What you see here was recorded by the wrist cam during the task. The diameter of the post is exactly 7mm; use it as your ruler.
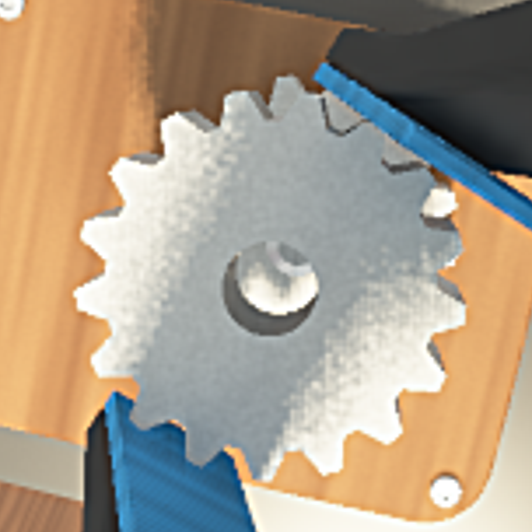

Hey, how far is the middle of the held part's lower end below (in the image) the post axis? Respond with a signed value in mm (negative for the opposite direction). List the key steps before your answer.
Leading end at [278, 270], post at [297, 245]
Gap along the axis ≈ 8.6 mm
Pushed straight on, it lands at [283, 259]
Its miss has a component of 14.7 px toward the bottom of the picture
Scale that way ≈ 9.19 px/mm
Offset = 14.7 / 9.19 = 1.6 mm
Final answer: 1.6
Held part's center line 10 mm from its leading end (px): [272, 283]
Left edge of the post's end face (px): [277, 245]
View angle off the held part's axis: 8 degrees
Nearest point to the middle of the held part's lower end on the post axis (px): [293, 255]
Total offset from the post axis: 2.2 mm
